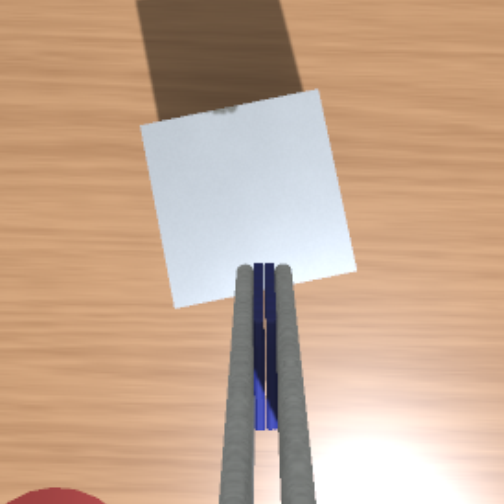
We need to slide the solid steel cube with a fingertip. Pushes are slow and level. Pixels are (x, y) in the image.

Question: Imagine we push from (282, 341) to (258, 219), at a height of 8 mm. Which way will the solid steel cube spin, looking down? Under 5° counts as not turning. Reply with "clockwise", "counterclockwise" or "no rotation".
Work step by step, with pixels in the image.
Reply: In the image, it goes mostly up.
The center of mass is at (249, 186). Projected to the push's height, it's at (250, 180).
The push's line passes through the center of mass.
Pushing up, through the center of mass, slides it with almost no turn.
Answer: no rotation
